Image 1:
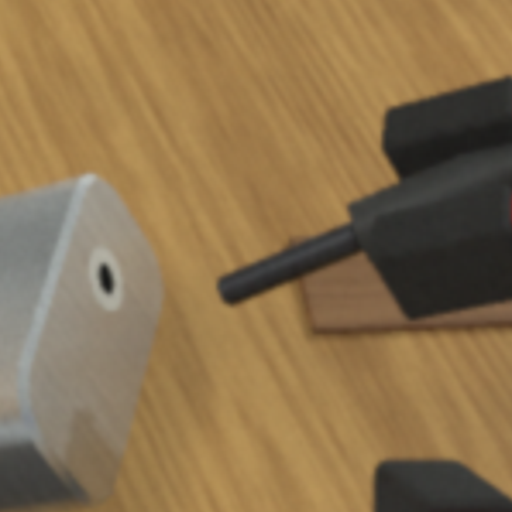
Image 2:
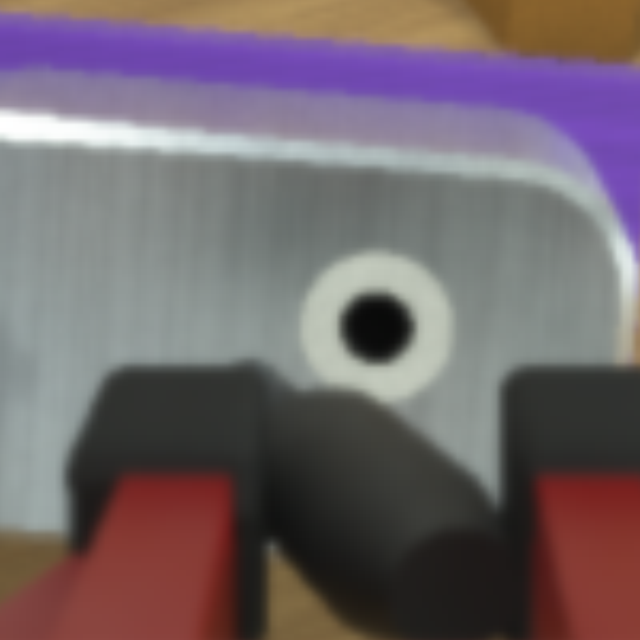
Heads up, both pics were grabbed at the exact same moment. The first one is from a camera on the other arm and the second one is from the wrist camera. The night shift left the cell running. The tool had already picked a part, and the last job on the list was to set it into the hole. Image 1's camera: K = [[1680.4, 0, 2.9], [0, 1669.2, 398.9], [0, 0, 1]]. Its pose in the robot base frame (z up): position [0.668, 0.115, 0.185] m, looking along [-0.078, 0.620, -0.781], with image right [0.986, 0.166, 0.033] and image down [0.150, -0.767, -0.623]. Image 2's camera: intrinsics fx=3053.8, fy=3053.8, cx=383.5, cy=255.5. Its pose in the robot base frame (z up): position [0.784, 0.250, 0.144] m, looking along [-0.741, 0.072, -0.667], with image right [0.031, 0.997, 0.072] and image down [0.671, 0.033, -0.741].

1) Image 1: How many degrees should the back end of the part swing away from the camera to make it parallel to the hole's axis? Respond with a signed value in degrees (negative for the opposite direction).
-10
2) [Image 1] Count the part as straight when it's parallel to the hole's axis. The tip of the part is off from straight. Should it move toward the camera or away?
away
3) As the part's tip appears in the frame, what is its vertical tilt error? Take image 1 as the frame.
Tip tilted down
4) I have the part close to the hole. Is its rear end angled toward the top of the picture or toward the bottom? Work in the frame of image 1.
Top
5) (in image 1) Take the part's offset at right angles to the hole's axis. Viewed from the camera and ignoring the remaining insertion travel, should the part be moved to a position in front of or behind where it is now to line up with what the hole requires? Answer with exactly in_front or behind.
behind
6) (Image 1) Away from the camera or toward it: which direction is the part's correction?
Away from the camera.
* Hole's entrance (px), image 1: [106, 279]
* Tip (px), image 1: [221, 293]
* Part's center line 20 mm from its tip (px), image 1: [377, 227]
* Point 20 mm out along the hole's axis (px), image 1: [249, 246]
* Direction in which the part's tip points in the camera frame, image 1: [-0.85, 0.36, 0.38]
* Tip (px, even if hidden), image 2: [245, 396]
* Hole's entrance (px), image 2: [376, 327]
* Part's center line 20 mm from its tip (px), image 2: [338, 484]
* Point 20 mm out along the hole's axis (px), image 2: [375, 404]
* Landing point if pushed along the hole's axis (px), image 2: [259, 331]
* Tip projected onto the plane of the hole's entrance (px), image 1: [98, 319]
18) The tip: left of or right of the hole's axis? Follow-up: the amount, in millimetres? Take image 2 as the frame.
Left, 6.5 mm
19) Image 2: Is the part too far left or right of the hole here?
left
